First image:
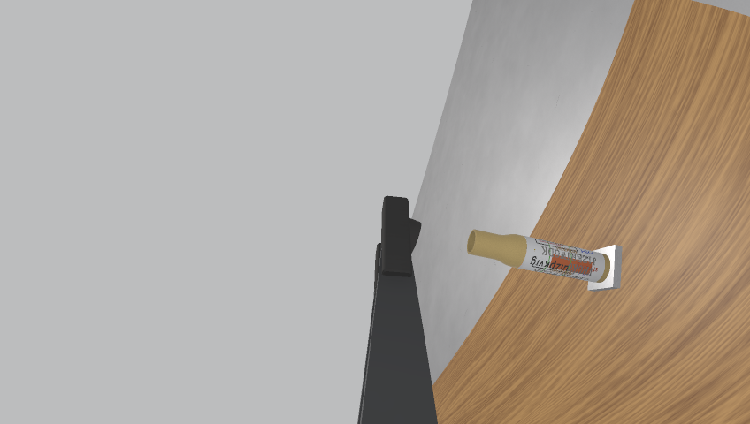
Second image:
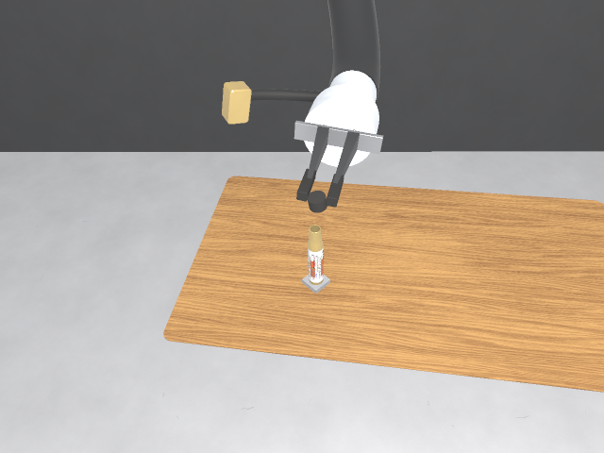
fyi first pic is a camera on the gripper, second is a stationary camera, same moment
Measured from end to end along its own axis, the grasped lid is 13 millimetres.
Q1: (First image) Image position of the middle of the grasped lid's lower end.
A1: [413, 240]
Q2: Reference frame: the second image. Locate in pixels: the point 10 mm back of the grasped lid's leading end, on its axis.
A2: [316, 199]
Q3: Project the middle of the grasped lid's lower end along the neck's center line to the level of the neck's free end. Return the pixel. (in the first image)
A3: [469, 251]
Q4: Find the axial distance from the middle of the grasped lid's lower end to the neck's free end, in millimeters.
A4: 27.3
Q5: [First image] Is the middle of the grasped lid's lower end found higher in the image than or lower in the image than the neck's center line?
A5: Lower
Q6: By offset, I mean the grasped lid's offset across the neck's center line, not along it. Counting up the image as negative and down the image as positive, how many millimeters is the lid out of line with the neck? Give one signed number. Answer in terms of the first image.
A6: +4.9 mm
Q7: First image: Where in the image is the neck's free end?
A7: [471, 241]
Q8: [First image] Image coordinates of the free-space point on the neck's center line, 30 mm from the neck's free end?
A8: [410, 228]
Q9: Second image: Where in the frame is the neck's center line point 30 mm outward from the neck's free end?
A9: [314, 206]
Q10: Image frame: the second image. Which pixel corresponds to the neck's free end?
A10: [314, 228]
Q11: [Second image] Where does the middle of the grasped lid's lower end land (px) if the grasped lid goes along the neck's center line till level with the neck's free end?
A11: [318, 226]
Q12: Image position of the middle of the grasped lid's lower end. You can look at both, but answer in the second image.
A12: [318, 206]
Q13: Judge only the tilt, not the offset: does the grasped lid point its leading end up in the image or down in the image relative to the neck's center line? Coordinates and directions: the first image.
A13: Down
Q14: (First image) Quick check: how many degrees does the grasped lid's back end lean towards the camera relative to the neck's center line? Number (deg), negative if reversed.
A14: 0
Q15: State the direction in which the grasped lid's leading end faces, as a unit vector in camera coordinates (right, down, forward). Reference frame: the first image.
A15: [0.94, 0.35, 0.04]
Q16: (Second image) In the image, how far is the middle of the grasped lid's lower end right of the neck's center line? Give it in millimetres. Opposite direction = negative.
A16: 3.8
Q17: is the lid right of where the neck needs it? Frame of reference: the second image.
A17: yes
